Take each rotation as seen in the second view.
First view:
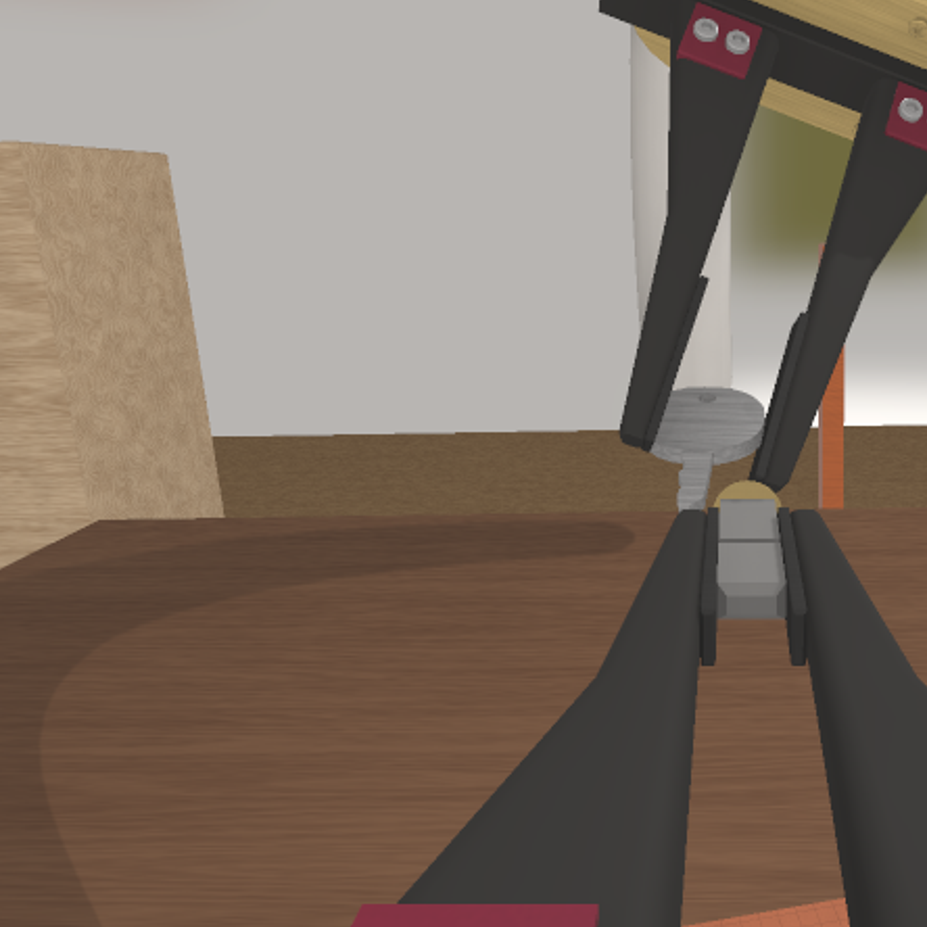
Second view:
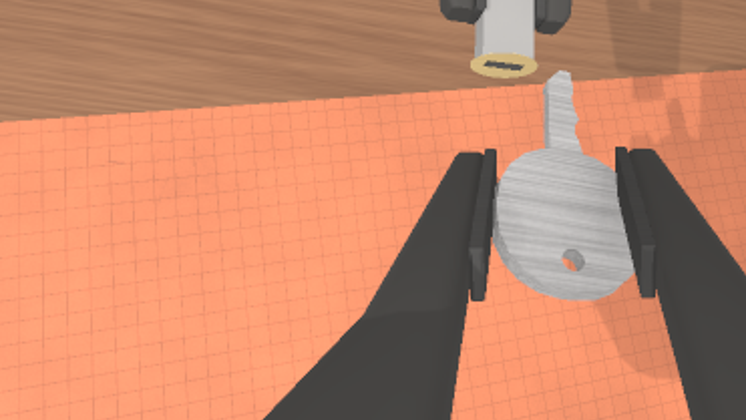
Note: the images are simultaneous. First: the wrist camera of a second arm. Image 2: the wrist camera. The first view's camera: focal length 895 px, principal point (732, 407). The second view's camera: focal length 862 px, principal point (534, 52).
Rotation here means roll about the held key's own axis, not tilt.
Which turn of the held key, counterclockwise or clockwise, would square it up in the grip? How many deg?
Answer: 20° counterclockwise
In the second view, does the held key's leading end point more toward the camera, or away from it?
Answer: away
